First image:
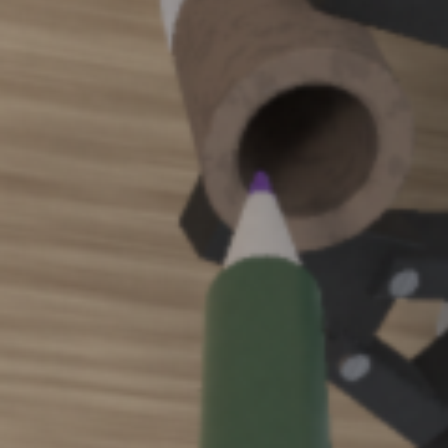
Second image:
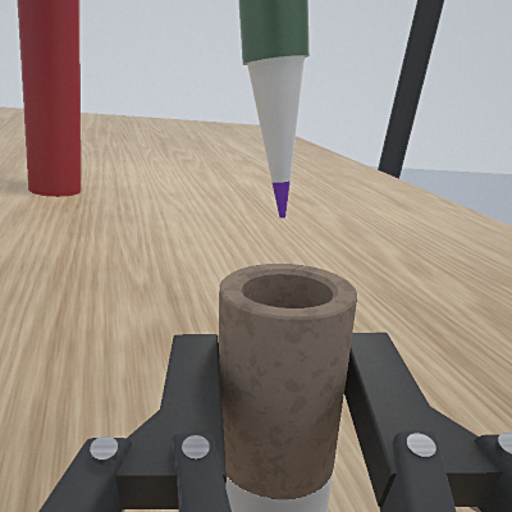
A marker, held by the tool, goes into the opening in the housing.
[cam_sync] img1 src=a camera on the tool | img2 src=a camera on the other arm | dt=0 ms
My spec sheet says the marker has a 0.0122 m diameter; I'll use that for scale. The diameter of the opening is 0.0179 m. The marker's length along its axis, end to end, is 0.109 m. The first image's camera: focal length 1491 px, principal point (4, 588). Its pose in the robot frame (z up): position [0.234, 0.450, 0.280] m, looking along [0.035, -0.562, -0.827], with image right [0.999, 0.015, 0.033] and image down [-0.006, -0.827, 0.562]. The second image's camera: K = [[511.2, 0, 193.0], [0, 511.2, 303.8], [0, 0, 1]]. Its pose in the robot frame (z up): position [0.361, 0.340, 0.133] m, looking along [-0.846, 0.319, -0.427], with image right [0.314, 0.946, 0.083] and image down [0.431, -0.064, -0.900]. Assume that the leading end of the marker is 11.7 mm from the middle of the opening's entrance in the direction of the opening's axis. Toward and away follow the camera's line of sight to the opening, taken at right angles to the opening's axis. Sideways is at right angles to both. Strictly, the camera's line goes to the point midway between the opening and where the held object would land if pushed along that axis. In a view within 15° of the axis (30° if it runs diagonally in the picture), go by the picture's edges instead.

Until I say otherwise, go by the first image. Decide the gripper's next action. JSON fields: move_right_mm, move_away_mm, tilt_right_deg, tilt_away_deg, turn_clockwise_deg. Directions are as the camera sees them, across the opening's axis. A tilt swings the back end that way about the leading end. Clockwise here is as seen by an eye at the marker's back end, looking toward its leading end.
{"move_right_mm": 6.2, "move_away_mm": 5.5, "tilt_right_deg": 8, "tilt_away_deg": 0, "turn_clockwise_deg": 0}
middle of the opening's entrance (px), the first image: (308, 155)
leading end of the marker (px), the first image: (260, 176)
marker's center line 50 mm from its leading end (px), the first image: (264, 423)
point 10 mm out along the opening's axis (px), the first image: (321, 189)
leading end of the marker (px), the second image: (282, 217)
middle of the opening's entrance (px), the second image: (287, 286)
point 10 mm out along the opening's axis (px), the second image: (290, 238)
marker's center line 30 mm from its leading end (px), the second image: (275, 55)
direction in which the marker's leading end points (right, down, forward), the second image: [0.10, 0.94, 0.34]
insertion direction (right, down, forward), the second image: [0.01, 0.90, 0.43]
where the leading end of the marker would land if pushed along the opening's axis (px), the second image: (279, 271)
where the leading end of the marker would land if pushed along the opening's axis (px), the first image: (247, 137)
